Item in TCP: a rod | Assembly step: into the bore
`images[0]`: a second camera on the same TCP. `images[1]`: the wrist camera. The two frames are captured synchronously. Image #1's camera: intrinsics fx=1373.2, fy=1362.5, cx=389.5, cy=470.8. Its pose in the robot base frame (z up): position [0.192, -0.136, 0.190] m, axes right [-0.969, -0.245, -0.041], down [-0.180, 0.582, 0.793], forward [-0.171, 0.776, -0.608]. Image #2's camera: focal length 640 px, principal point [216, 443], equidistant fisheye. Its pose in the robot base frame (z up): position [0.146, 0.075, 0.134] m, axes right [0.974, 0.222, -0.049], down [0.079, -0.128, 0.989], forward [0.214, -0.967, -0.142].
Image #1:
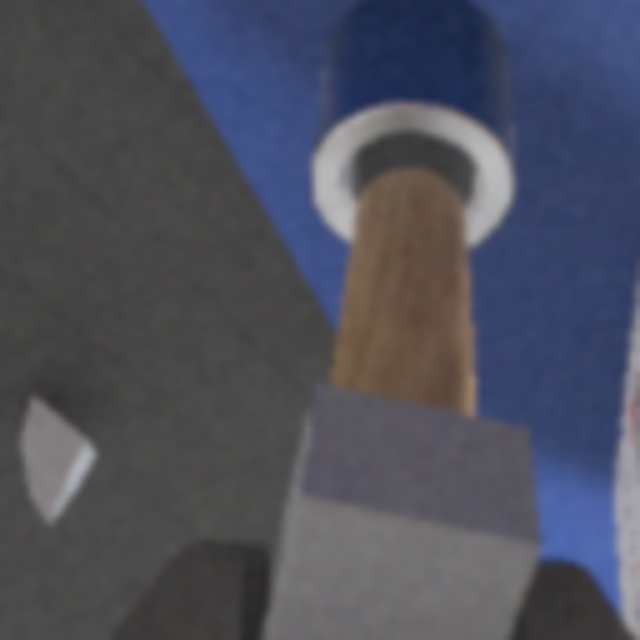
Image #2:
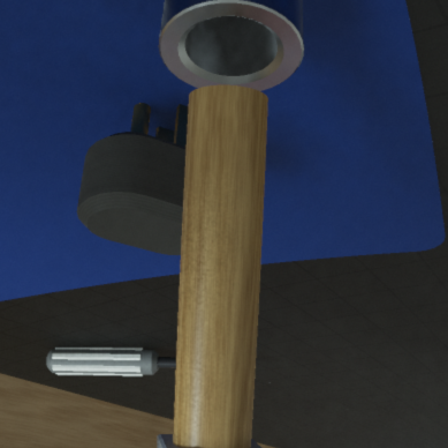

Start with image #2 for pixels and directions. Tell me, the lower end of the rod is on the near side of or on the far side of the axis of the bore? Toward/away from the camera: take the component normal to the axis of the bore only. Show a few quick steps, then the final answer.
Image #2: tip at [228, 97], bore at [230, 51]
Image #1: tip at [410, 221], bore at [411, 188]
Let g be the gap along the axis, d the offset away from image #2's camera, and s the offset to the right in image #2
s ≈ 0.0 mm
In image #2 it looks 8.7 mm out along the axis: 0.73 g + 0.68 d = 8.7
In image #1 it looks 4.3 mm out along the axis: 0.65 g - 0.76 d - 0.01 s = 4.3
Solving: g = 9.6 mm, d = 2.5 mm
=> Far side
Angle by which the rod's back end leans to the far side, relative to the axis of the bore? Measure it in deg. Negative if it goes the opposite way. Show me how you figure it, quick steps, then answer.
If it were straight, the rod would be seen about 51° from end-on
It's seen about 71° from end-on
Its back end leans 71 - 51 = 20° to the far side, so its tip points to the near side
=> +20
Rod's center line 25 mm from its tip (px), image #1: [406, 303]
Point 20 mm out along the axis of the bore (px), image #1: [406, 293]
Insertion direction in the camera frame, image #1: [0.04, -0.79, 0.61]
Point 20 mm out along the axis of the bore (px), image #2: [226, 134]
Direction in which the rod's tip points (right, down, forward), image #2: [0.05, -0.98, -0.21]
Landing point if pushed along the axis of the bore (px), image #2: [230, 60]
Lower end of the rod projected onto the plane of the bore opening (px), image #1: [412, 173]
